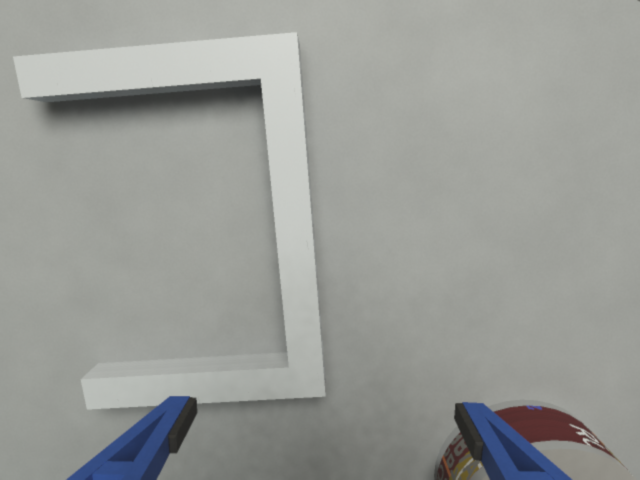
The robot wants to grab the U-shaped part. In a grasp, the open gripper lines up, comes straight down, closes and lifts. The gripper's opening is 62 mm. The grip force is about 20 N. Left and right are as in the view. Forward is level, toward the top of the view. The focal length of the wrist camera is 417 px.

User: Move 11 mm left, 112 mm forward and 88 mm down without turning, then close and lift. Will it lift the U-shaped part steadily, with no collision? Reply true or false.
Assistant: false

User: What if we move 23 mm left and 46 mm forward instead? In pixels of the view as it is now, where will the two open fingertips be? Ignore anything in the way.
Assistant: [83, 215] and [364, 219]

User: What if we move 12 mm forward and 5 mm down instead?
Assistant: [200, 348] and [451, 353]
